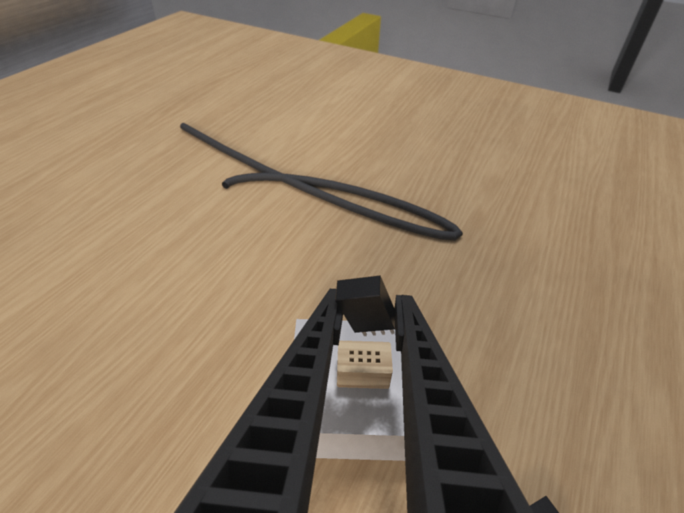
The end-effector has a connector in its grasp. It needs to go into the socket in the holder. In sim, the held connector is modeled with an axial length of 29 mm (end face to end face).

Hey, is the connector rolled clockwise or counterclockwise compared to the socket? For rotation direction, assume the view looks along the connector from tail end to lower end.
clockwise

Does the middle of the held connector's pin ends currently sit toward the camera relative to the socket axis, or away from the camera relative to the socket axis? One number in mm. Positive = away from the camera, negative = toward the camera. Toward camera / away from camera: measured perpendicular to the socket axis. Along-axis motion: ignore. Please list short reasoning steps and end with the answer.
Lower end at (379, 329), socket at (364, 356)
Gap along the axis ≈ 18.9 mm
Pushed straight in, it lands at (375, 358)
Its miss has a component of 0.3 px toward the camera
Scale that way ≈ 2.1 px/mm
Offset = 0.3 / 2.1 = 0.1 mm
Final answer: -0.1

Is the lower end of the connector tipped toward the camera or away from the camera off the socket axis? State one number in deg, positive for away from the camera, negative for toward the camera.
11

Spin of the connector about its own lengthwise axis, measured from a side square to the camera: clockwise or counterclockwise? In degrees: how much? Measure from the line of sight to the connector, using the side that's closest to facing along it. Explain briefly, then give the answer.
Across its lower end, its midline runs from (364, 331) to (394, 328)
Square to the camera, that would run from (365, 336) to (392, 322)
So it's rolled about 25° clockwise
Final answer: clockwise, 25°

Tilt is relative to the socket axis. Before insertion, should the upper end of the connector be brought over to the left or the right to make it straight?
right

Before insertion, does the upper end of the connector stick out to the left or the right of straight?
left

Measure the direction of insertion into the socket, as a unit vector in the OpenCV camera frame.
[-0.03, 0.72, 0.69]

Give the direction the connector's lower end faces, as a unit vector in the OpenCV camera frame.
[0.30, 0.59, 0.75]
